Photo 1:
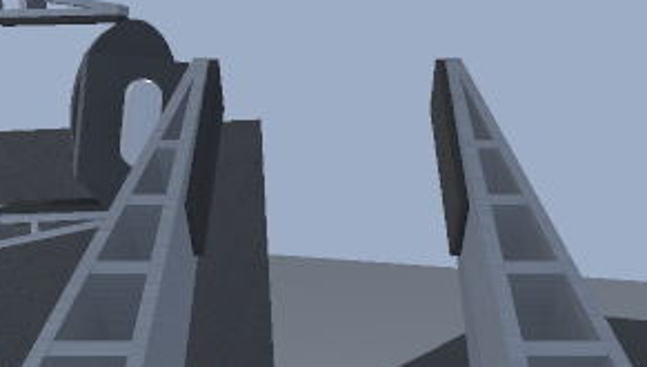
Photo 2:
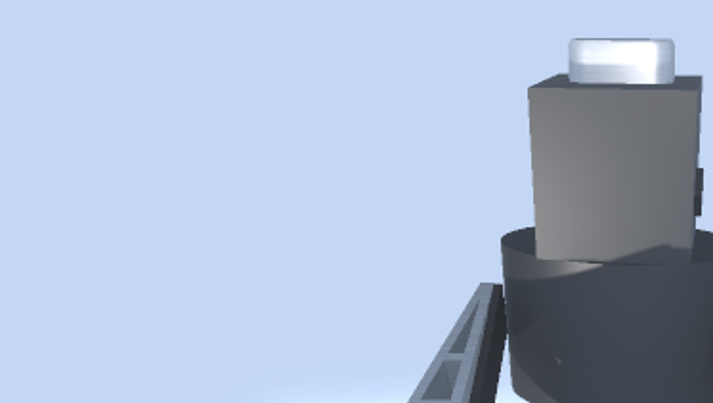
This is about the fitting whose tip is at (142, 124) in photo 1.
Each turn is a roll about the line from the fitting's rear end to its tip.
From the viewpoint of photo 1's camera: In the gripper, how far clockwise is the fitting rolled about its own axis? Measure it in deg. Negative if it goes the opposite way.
8
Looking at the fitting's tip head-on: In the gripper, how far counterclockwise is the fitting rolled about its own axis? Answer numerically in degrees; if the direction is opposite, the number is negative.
-8
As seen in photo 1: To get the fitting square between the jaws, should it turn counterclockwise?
Yes
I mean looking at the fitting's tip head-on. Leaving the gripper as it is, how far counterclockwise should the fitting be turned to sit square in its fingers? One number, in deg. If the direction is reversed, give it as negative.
8
